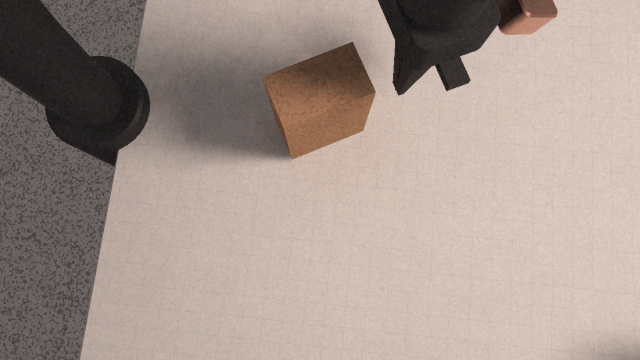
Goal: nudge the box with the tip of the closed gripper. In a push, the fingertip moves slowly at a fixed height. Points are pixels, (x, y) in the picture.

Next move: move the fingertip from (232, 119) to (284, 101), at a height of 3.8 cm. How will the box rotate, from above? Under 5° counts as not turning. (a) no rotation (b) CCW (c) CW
c
